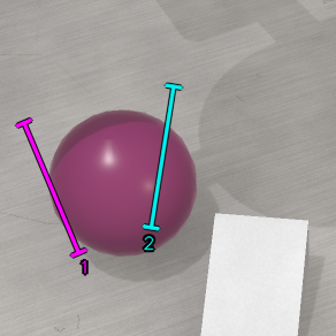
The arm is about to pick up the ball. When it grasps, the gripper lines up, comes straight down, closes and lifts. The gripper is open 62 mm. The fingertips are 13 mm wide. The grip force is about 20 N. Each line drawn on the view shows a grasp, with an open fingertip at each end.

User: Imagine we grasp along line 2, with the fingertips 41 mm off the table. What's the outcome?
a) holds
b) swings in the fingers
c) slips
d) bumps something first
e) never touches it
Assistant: c
